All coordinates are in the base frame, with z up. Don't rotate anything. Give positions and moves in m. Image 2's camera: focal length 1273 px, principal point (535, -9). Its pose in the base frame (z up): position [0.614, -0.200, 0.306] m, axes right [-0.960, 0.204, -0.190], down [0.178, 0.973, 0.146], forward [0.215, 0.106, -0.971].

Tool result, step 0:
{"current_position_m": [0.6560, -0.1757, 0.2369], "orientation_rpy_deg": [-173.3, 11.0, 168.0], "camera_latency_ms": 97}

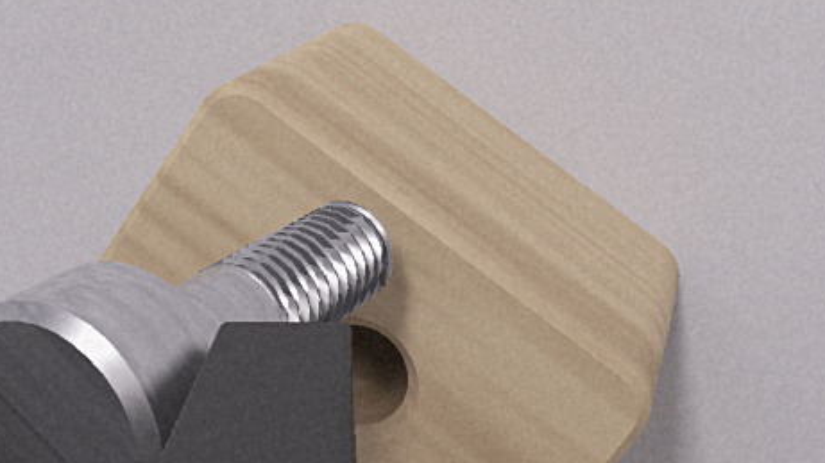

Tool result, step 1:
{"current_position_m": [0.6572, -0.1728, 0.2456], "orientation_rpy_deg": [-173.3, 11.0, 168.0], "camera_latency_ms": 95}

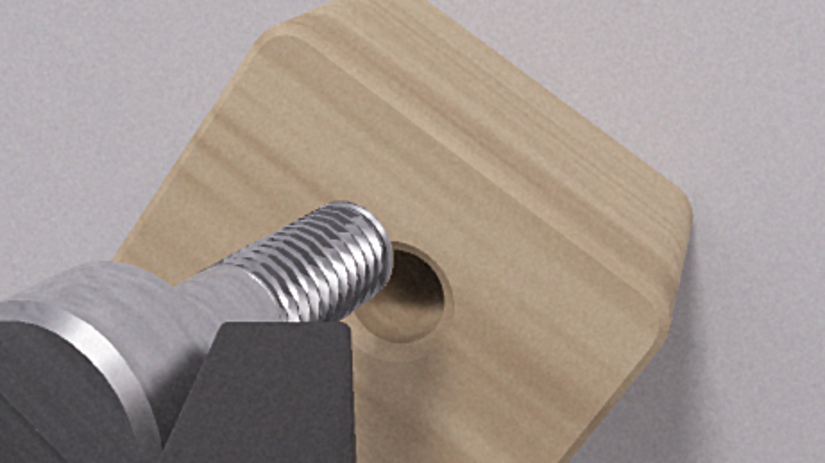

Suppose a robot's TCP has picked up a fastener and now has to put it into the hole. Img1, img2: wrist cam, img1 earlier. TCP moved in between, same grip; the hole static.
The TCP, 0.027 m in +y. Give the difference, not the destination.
[0.0000, 0.0270, 0.0000]
